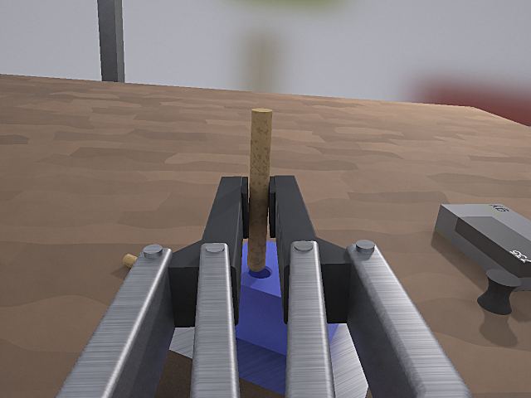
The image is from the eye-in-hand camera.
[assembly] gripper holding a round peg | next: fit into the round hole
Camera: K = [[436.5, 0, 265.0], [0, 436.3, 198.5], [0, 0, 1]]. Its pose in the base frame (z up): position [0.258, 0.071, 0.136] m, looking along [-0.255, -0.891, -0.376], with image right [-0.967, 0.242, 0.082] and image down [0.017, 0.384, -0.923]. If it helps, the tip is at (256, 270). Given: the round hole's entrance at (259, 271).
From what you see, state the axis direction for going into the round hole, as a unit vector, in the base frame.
[0.00, 0.00, -1.00]
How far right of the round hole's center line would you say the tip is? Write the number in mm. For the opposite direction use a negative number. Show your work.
Tip at (256, 270), round hole at (259, 271)
Gap along the axis ≈ 0.2 mm
Pushed straight in, it lands at (256, 270)
Its miss has a component of 3.6 px left
Scale that way ≈ 2.57 px/mm
Offset = 3.6 / 2.57 = 1.4 mm
=> -1.4
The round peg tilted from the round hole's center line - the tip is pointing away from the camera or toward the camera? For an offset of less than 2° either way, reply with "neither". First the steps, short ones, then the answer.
Tip at (256, 270)
50 mm back along its center line: (260, 145)
If it were straight, that would be at (266, 146)
The difference has a component of 0.6 px away from the camera
At about 0.76 px/mm, that's 0.6 / 0.76 = 0.8 mm
Its top leans asin(0.8 / 50) = 1° that way, so its tip points toward the camera
=> neither
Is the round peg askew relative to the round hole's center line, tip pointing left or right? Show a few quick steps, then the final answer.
Tip at (256, 270)
50 mm back along its center line: (260, 145)
If it were straight, that would be at (266, 146)
The difference has a component of 6.1 px left
At about 2.88 px/mm, that's 6.1 / 2.88 = 2.1 mm
Its top leans asin(2.1 / 50) = 2° that way, so its tip points right
=> right
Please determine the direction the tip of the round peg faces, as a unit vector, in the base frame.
[-0.04, 0.03, -1.00]
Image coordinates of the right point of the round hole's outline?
(270, 272)
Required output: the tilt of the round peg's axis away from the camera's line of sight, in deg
59°
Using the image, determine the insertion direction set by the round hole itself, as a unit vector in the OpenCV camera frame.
[-0.08, 0.92, 0.38]
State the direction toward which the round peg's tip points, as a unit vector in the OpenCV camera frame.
[-0.04, 0.93, 0.36]
